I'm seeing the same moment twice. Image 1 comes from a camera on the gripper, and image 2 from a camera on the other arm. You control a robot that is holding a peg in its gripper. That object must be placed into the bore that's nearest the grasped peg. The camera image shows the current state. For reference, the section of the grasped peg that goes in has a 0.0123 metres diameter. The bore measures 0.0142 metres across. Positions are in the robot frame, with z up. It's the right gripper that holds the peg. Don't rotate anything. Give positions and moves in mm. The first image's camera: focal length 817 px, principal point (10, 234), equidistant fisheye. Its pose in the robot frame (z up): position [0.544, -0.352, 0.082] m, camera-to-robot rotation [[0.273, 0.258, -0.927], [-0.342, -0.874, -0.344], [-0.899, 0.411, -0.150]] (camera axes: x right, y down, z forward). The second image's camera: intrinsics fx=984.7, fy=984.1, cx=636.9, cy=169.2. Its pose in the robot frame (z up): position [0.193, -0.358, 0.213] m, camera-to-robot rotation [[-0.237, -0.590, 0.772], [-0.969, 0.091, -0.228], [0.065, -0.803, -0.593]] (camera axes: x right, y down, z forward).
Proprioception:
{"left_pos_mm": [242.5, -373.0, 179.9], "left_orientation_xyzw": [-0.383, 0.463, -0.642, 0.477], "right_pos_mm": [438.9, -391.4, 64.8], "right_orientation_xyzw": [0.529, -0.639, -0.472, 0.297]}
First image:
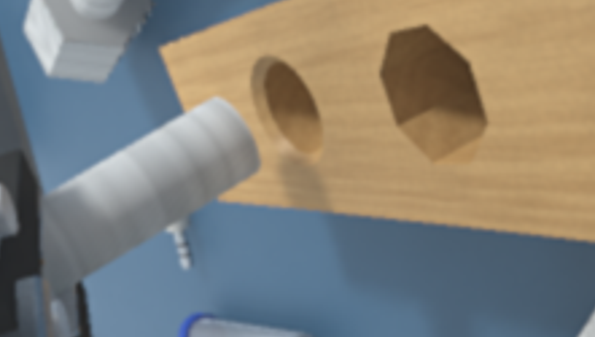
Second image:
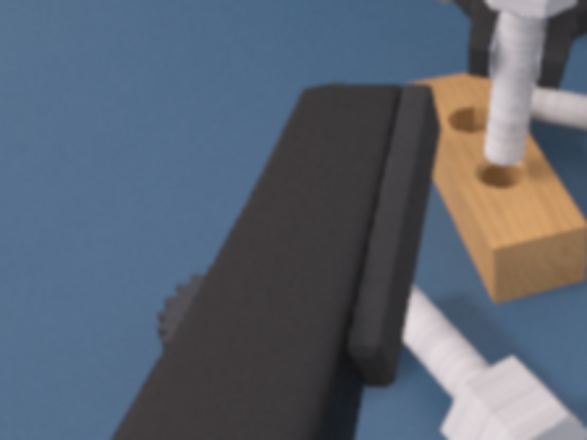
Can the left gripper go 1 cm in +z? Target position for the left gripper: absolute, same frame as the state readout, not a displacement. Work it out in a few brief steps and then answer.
Now at [242.5, -373.0, 179.9]
Move by [0.0, 0.0, 10.0]
x: 242.5 + 0.0 = 242.5
y: -373.0 + 0.0 = -373.0
z: 179.9 + 10.0 = 189.9
=> [242.5, -373.0, 189.9]
